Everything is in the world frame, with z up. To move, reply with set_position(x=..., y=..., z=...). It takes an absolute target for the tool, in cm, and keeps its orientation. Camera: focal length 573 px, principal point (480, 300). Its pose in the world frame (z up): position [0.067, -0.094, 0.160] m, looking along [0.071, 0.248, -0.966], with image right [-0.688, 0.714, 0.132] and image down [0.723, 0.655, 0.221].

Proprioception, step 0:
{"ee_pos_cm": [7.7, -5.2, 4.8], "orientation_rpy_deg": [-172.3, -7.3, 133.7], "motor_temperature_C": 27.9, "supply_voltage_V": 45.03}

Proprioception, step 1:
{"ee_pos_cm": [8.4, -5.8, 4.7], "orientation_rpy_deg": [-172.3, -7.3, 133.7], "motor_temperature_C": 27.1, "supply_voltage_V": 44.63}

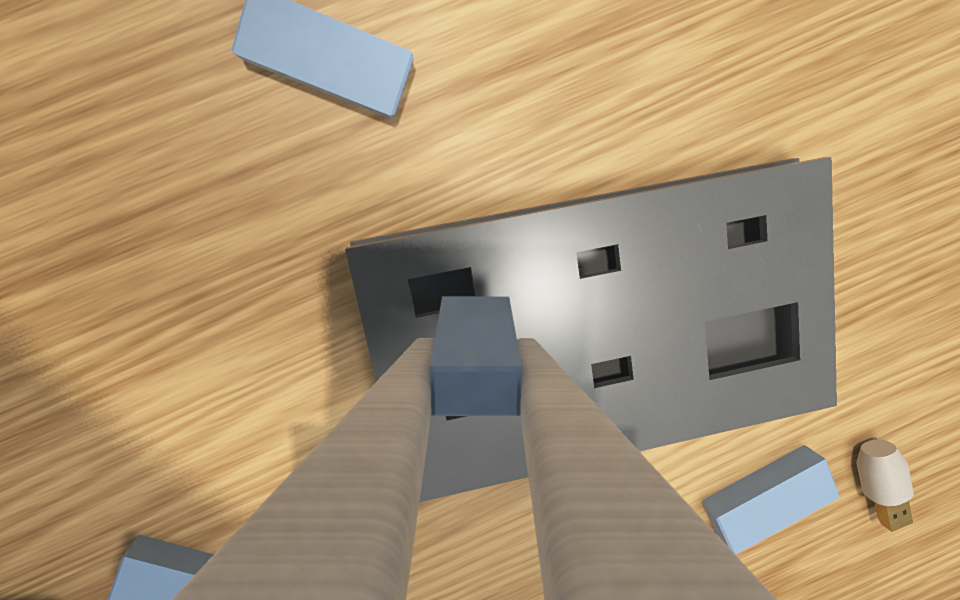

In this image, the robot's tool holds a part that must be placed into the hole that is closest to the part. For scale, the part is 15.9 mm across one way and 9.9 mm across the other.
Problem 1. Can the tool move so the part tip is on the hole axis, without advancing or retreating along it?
set_position(x=8.6, y=-6.6, z=4.7)
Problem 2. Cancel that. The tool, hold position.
set_position(x=8.4, y=-5.8, z=4.7)
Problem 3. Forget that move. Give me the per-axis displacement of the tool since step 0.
[0.7, -0.6, -0.1]
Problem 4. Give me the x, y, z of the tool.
[8.4, -5.8, 4.7]
